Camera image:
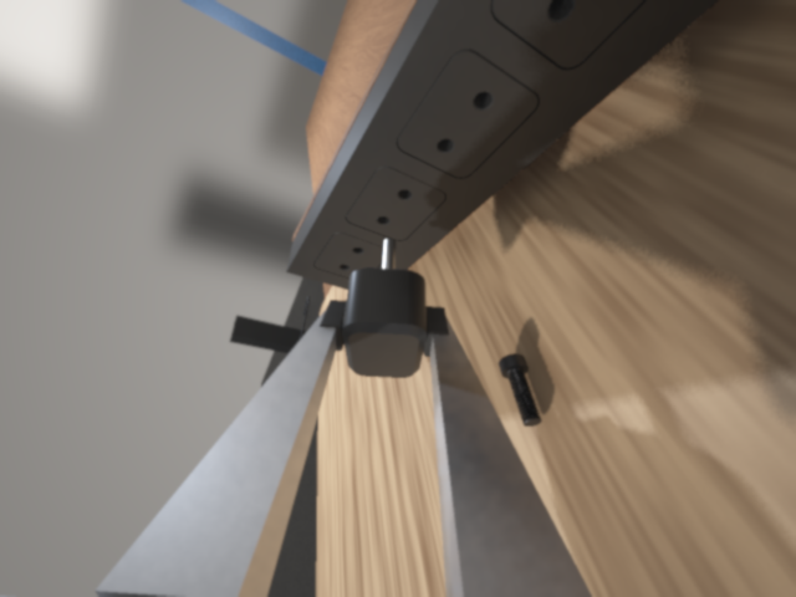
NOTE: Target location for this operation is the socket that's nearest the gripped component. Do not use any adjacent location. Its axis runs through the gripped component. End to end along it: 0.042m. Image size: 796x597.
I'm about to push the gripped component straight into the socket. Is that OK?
No. Tilt the gripped component's back end 8 degrees away from the camera, pivoting on its tip. Twist it 27 degrees clockwise, as seen from its back end. Then slide it straight in.
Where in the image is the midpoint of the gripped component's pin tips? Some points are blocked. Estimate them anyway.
(389, 258)
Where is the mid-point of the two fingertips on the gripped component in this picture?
(386, 314)
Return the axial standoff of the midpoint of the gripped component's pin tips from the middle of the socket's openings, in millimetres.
25 mm
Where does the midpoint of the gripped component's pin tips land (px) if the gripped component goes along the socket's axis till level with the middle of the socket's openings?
(393, 208)
